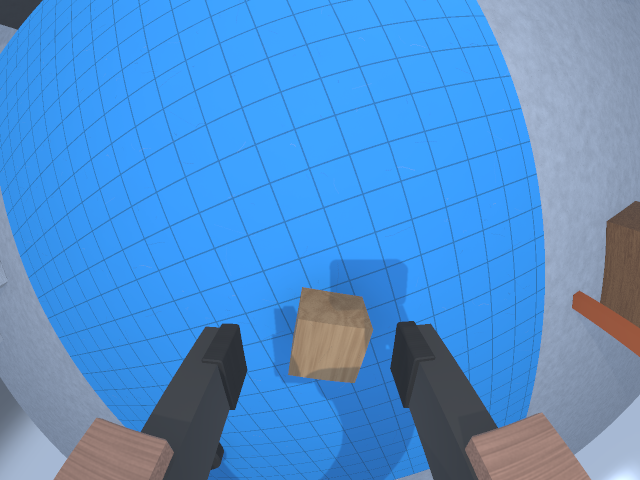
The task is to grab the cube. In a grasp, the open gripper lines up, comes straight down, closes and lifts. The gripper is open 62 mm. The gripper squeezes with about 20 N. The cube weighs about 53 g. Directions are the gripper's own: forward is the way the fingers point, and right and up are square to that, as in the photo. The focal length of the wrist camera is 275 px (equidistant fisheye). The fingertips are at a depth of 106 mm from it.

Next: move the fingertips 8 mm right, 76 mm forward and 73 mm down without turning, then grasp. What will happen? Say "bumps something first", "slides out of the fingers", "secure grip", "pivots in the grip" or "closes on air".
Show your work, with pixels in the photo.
Open fingertips: (289, 364) and (369, 362)
Their height above the table: 13 mm
Way in: clear.
The fingers overlap it by 31 mm from their tips.
They meet a corner or a slope.
That's too steep for friction to hold.
Answer: slides out of the fingers

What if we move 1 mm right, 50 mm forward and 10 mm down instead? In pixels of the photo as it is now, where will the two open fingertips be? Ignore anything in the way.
(267, 311) and (372, 310)

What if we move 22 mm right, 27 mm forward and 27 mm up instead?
(298, 266) and (428, 263)

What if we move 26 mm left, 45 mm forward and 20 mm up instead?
(213, 265) and (326, 265)
